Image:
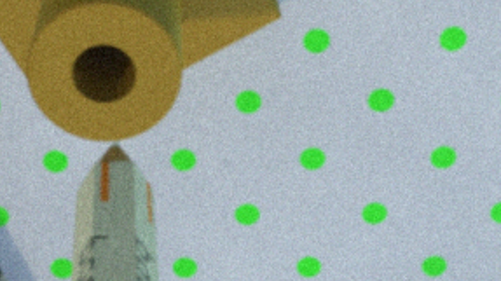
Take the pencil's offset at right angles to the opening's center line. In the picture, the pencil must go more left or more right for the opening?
More left

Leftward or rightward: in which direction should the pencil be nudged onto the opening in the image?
Leftward

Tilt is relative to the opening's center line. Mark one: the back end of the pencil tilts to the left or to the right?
right

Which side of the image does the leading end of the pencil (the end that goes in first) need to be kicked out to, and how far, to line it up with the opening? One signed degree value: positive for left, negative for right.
-2°

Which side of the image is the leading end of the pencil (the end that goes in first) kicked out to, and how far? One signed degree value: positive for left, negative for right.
2°

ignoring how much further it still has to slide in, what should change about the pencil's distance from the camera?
make it farther

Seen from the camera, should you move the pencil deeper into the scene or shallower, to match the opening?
Deeper
